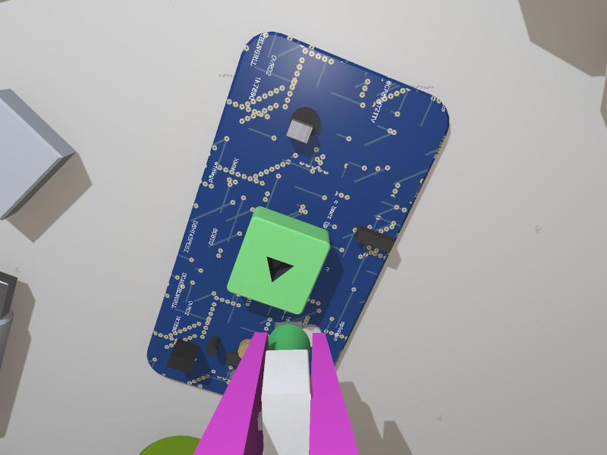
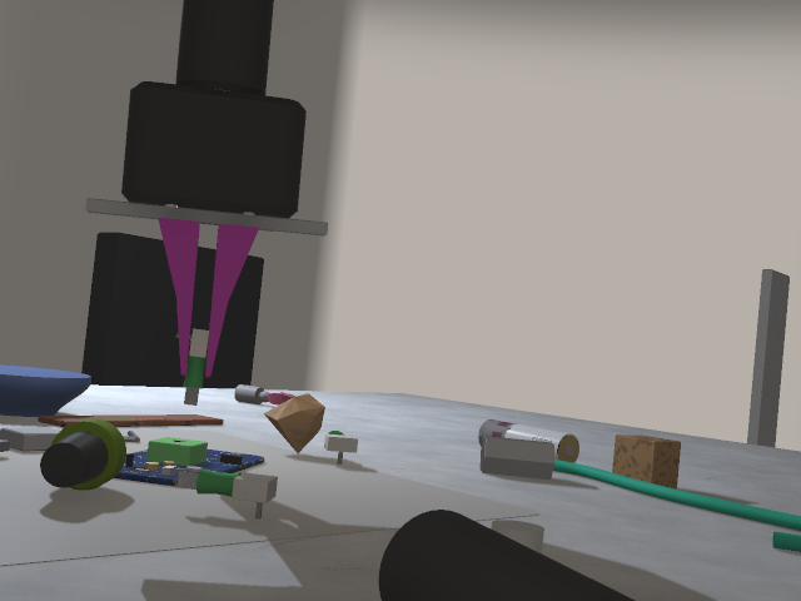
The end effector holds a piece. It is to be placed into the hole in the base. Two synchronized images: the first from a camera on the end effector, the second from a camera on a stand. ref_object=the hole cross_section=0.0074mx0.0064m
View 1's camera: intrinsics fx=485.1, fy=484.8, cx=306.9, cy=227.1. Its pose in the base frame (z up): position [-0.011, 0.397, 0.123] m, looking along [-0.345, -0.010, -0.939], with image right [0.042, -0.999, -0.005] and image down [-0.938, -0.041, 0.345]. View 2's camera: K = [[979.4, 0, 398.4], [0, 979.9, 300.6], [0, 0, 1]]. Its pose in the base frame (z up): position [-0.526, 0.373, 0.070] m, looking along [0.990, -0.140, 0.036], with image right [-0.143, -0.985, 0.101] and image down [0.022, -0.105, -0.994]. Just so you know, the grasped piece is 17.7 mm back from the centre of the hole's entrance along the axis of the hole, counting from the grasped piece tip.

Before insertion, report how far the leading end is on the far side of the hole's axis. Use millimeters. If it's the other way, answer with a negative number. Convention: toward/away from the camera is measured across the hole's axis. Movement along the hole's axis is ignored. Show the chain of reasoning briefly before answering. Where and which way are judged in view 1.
View 1: leading end at [288, 328], hole at [277, 268]
View 2: leading end at [190, 404], hole at [178, 441]
Let g be the gap along the axis, d the offset away from view 1's camera, and s the offset to the right in view 1
s ≈ 4.2 mm
In view 1 it looks 12.8 mm out along the axis: 0.43 g + 0.9 d - 0.04 s = 12.8
In view 2 it looks 16.8 mm out along the axis: 0.99 g - 0.12 d - 0.02 s = 16.8
Solving: g = 17.8 mm, d = 5.9 mm
So: +5.9
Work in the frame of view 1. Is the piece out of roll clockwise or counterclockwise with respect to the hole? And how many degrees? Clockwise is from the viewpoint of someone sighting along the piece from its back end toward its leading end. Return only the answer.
Counterclockwise, 22°
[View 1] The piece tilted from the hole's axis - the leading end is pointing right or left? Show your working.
Leading end at [288, 328]
30 mm back along its center line: [287, 418]
If it were straight, that would be at [281, 427]
The difference has a component of 5.1 px right
At about 6.12 px/mm, that's 5.1 / 6.12 = 0.8 mm
Its back end leans asin(0.8 / 30) = 2° that way, so its leading end points left
So: Left
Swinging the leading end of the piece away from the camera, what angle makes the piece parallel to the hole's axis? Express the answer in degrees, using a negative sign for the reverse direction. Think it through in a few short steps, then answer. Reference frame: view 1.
If it were straight, the piece would be seen about 32° from end-on
It's seen about 29° from end-on
Its back end leans 32 - 29 = 3° towards the camera, so its leading end points away from the camera
So: -3
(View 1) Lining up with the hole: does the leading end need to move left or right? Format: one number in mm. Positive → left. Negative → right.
+4.2
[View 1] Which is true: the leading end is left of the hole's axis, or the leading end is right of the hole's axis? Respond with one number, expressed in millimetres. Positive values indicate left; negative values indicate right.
-4.2
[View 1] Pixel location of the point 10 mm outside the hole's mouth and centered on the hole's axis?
[274, 286]
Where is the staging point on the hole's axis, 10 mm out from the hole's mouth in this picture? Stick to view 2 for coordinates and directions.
[181, 419]
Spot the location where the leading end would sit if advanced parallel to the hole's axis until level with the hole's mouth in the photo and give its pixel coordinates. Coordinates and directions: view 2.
[186, 443]
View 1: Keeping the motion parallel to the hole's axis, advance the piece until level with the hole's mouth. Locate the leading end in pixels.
[291, 291]
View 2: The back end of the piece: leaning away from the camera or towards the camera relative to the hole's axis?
Away
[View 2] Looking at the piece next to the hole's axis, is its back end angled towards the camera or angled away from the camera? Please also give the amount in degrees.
Away, 3°
